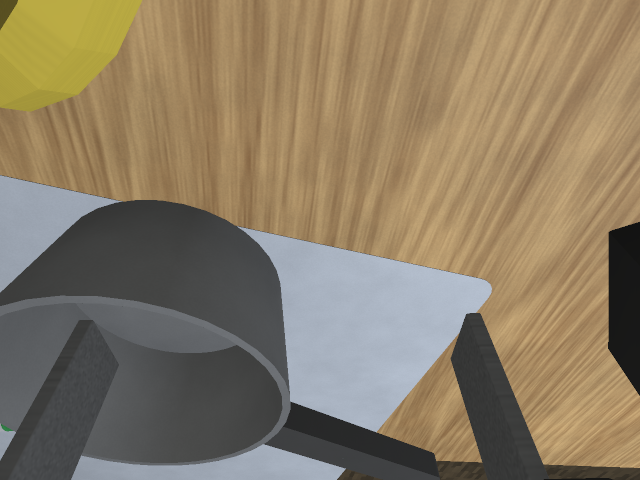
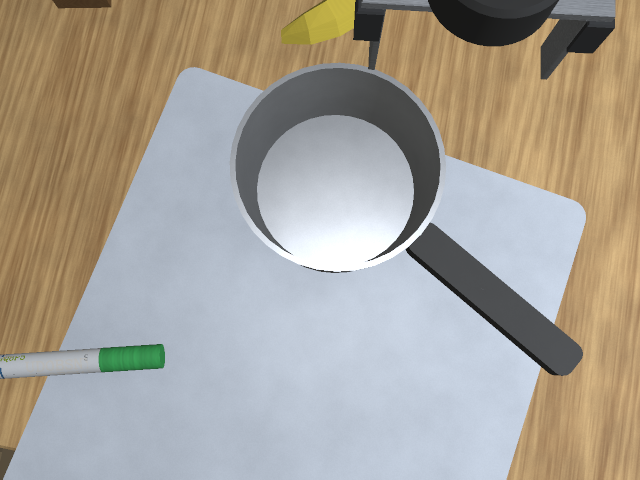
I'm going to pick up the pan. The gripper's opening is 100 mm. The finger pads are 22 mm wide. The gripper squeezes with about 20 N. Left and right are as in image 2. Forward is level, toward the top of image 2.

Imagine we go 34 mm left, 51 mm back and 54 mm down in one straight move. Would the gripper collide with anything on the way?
No.
